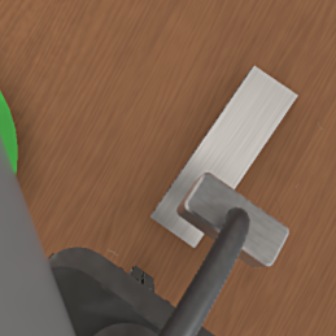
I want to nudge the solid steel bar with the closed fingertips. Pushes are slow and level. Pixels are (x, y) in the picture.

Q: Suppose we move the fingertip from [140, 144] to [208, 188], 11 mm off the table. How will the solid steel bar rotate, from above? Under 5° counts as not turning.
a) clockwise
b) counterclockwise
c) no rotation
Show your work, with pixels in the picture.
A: In the picture, it goes mostly right.
The center of mass is at [223, 155].
The push's line passes below the center of mass.
Pushing right, below the center of mass, turns it counterclockwise.
Answer: b
